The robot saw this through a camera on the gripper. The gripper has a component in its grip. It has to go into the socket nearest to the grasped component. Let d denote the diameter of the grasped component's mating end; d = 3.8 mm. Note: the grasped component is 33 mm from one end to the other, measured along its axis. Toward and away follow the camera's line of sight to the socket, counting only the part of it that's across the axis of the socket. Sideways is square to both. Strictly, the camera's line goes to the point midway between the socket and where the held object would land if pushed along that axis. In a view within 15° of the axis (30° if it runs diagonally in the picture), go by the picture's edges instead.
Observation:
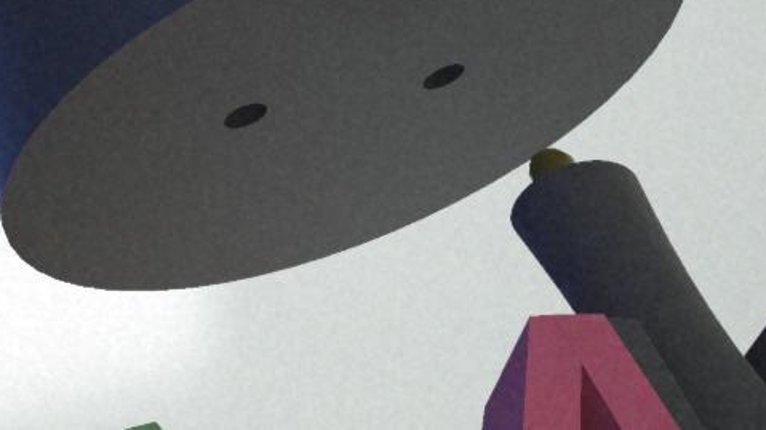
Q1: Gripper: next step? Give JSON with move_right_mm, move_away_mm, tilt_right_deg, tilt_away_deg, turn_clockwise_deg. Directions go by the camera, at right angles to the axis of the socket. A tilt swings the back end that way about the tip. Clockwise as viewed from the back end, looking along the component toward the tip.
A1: {"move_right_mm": -3.7, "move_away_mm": 0.2, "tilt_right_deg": 1, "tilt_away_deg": 21, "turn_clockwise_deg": 0}
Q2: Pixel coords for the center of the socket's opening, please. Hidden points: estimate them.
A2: [443, 77]
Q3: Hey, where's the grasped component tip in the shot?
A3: [546, 159]
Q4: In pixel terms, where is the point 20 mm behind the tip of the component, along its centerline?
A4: [675, 364]
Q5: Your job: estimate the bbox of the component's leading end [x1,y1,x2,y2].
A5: [529, 148, 562, 170]
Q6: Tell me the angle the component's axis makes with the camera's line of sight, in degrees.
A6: 52.1 degrees
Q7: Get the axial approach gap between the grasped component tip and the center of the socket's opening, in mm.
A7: 11.0 mm
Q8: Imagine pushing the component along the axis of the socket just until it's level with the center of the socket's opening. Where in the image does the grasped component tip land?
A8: [480, 57]
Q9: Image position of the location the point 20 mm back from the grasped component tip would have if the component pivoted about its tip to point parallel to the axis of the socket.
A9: [696, 391]
